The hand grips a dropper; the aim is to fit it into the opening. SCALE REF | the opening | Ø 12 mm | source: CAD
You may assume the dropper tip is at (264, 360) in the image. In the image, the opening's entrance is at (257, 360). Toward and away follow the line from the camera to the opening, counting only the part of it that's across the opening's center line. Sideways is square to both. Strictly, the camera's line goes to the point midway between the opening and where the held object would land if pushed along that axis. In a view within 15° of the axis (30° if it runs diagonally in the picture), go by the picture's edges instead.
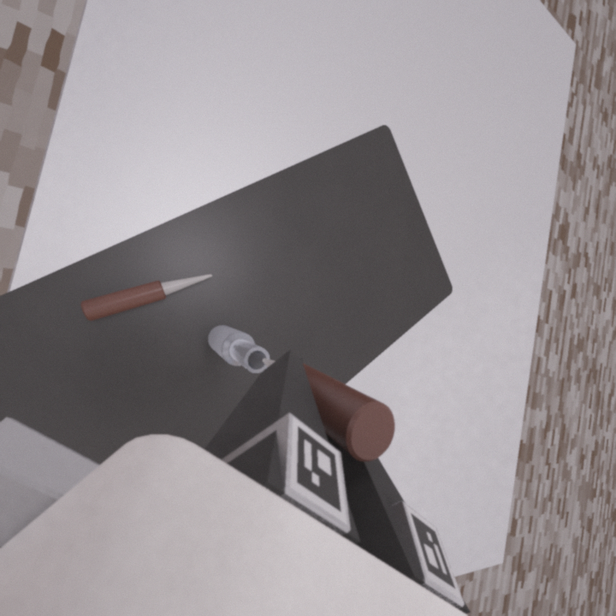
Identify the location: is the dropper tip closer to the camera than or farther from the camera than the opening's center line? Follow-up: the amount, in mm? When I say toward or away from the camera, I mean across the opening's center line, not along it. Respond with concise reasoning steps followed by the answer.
Tip at (264, 360), opening at (257, 360)
Gap along the axis ≈ 10.5 mm
Pushed straight in, it lands at (259, 357)
Its miss has a component of 0.2 px farther from the camera
Scale that way ≈ 1.52 px/mm
Offset = 0.2 / 1.52 = 0.1 mm
Answer: 0.1 mm farther

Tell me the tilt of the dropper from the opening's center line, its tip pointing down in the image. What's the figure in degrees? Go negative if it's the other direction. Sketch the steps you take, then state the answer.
Tip at (264, 360)
50 mm back along its center line: (298, 382)
If it were straight, that would be at (299, 380)
The difference has a component of 2.8 px down in the image
At about 2.34 px/mm, that's 2.8 / 2.34 = 1.2 mm
Its back end leans asin(1.2 / 50) = 1° that way, so its tip points up in the image
Answer: -1

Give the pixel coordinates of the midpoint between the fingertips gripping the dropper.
(302, 380)

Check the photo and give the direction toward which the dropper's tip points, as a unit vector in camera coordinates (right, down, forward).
[-0.43, -0.04, 0.90]

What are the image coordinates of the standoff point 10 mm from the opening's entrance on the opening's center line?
(262, 363)

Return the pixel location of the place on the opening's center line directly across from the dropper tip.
(262, 363)
